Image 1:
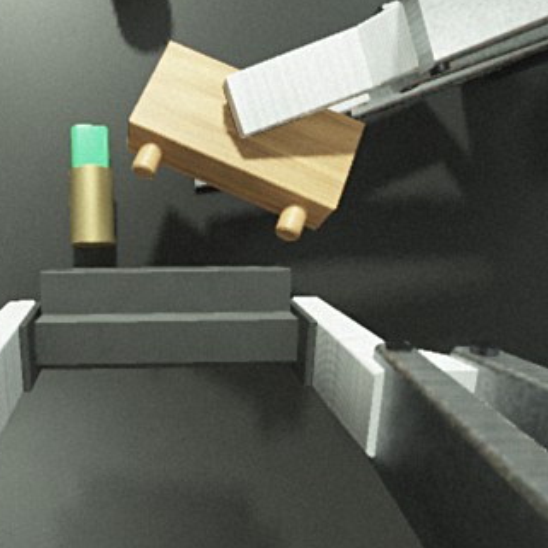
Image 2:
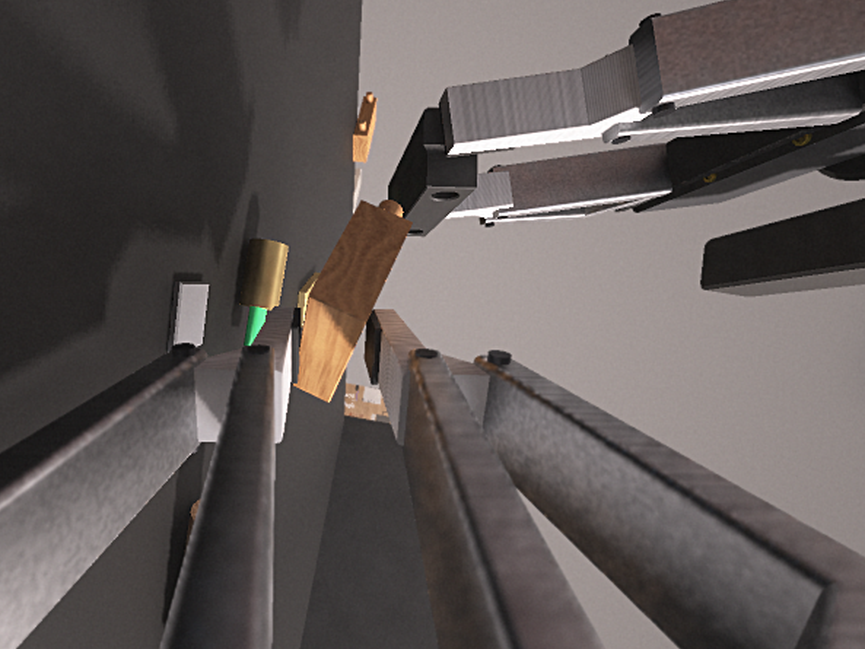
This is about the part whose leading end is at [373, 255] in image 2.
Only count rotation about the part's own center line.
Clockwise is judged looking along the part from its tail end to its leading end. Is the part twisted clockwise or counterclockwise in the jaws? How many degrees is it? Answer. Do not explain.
clockwise, 5.6°

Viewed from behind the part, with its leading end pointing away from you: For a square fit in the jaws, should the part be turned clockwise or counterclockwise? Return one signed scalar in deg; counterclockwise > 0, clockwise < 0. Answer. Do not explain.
+5.6
